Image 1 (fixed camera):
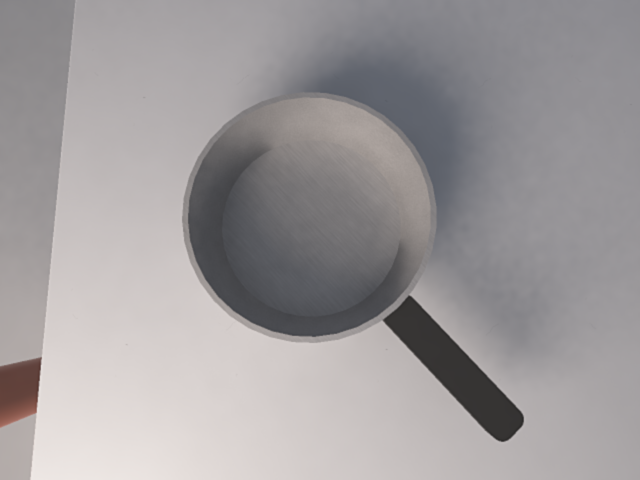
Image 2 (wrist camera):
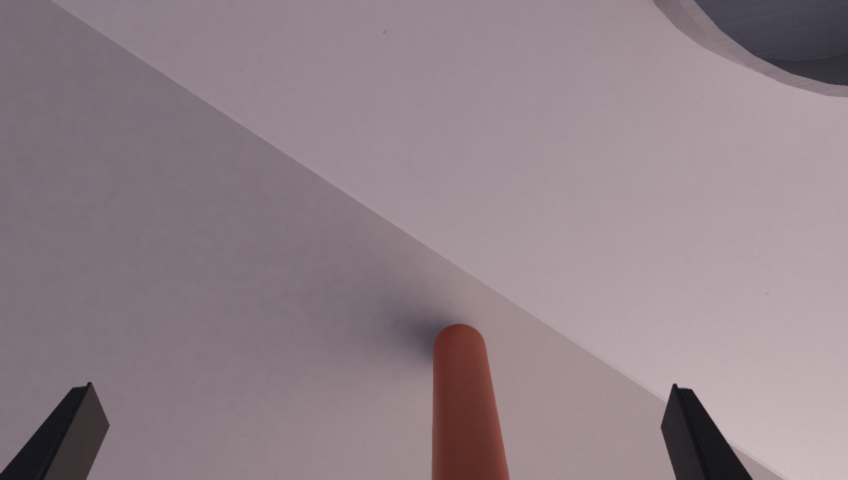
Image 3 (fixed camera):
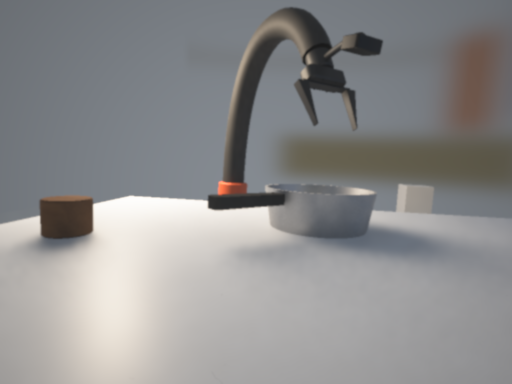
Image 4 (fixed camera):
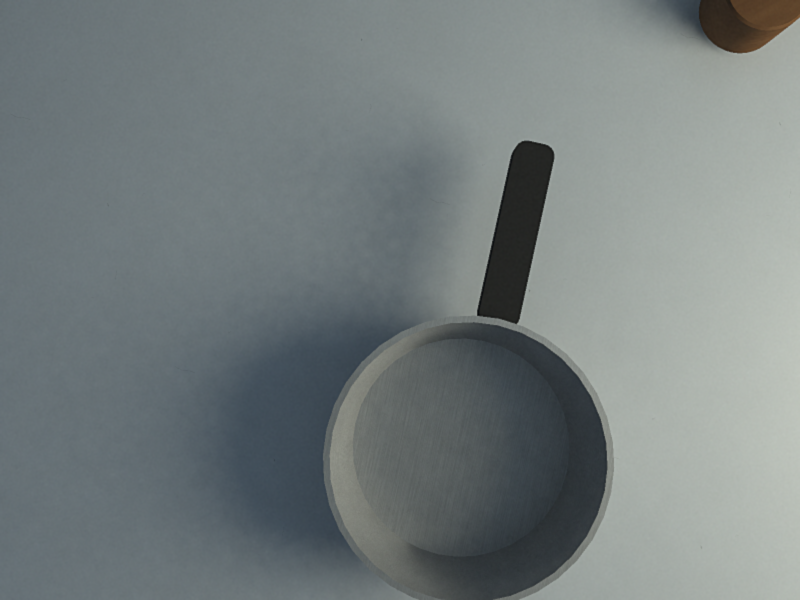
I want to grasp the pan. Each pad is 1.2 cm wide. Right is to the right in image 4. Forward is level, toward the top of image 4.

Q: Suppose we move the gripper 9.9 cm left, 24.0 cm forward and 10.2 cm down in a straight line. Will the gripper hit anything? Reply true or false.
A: false
